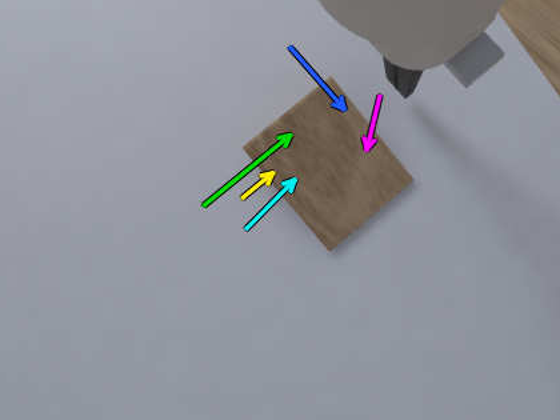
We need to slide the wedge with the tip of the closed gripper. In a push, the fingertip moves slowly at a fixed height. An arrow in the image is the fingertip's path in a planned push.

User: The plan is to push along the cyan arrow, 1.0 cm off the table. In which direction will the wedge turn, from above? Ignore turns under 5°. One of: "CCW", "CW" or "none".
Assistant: none
